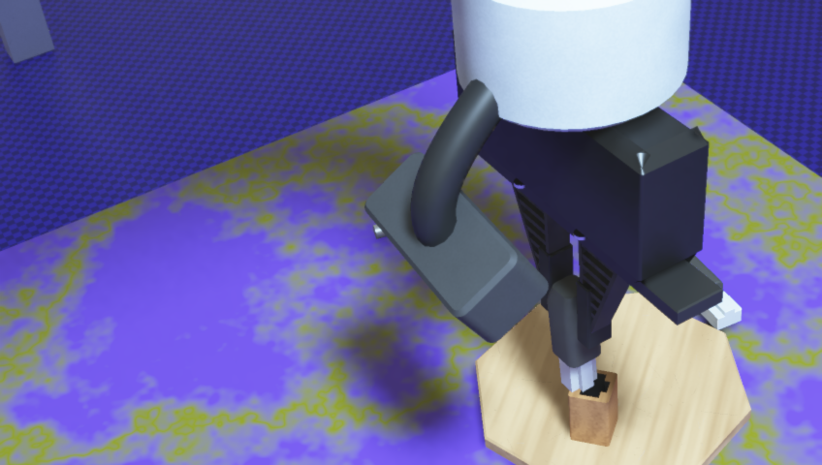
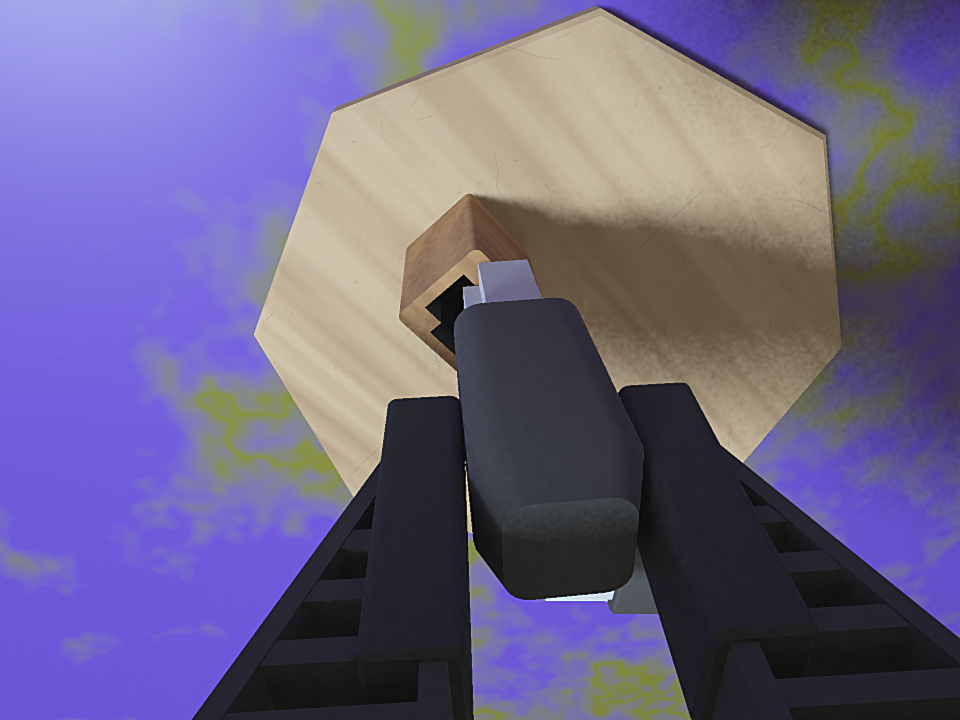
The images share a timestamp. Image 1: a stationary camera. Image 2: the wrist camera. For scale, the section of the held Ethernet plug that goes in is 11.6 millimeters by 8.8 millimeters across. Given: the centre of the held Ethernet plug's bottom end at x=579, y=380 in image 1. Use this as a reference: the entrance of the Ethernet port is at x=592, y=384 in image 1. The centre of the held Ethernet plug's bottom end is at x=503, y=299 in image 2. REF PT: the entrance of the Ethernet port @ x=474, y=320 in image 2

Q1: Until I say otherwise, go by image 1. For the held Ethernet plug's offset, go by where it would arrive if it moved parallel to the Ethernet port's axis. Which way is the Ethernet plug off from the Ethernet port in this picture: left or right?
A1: left
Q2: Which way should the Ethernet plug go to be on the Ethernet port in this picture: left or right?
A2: right
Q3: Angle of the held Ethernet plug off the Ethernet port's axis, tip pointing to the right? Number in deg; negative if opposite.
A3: 2
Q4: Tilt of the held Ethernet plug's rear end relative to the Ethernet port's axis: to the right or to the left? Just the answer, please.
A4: left
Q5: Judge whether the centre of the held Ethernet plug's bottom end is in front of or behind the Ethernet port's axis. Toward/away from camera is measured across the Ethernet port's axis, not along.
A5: behind
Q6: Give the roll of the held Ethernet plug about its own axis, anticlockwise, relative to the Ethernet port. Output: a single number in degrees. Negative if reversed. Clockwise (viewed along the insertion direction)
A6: -39
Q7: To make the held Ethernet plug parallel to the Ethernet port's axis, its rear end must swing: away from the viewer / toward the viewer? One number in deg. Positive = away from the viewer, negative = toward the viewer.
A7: -1
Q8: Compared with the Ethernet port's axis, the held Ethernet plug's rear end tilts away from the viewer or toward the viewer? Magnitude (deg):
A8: away, 1°
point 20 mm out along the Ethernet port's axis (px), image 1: x=591, y=345
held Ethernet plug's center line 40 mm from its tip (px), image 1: x=572, y=301
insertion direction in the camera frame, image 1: [0.11, 0.77, 0.63]
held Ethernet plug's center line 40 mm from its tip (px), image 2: x=554, y=493
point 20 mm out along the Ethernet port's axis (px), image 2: x=481, y=401
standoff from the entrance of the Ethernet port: 0.4 mm
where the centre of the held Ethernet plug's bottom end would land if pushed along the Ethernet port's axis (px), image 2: x=503, y=298
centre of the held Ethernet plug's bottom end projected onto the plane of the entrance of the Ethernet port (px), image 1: x=579, y=381
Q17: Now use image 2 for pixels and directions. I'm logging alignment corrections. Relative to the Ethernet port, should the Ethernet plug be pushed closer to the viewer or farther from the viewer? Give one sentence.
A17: It should be pushed farther from the viewer.
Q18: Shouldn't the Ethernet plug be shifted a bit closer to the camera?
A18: No
